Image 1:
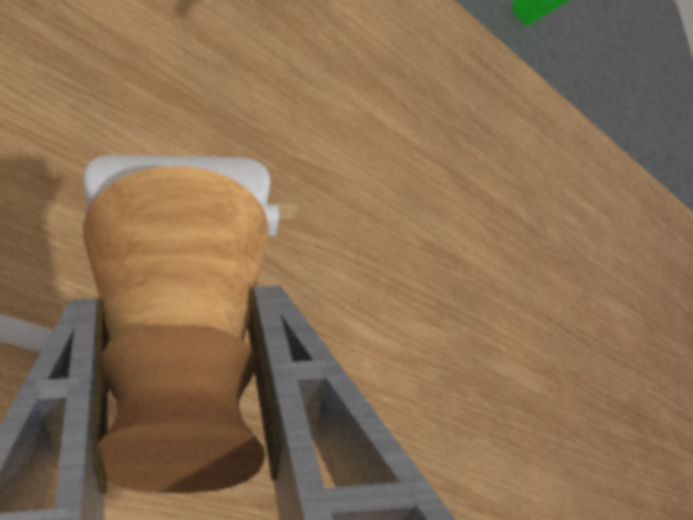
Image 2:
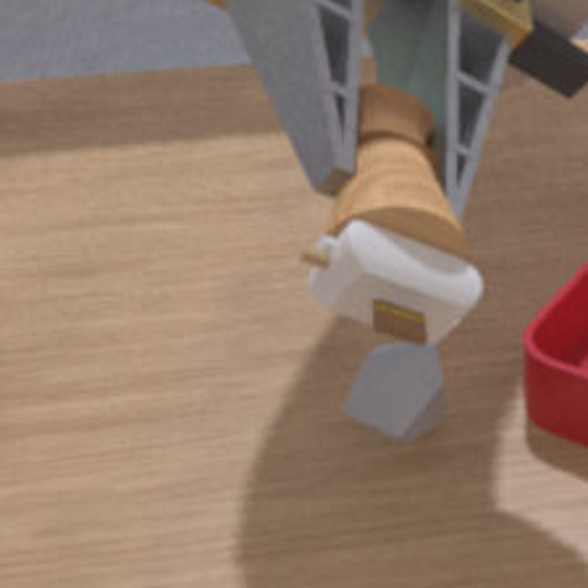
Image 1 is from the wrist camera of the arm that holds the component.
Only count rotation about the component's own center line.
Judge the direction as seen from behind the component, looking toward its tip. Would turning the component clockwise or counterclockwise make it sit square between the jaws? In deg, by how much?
Counterclockwise, 4°

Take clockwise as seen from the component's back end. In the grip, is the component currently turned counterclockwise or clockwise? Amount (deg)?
Clockwise, 4°
